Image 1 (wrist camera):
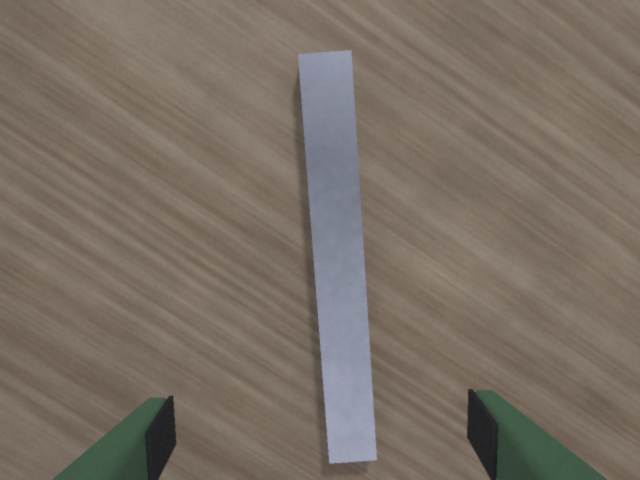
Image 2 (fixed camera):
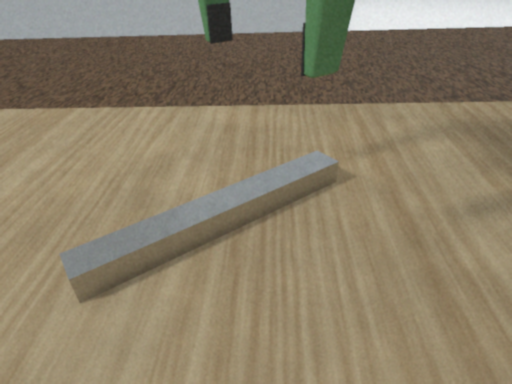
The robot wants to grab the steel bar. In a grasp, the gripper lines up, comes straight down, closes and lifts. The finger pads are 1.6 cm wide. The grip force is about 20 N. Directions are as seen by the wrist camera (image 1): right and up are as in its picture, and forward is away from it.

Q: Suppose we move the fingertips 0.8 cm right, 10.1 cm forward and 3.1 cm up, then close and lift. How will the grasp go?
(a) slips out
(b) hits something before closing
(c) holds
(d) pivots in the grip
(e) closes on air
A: c
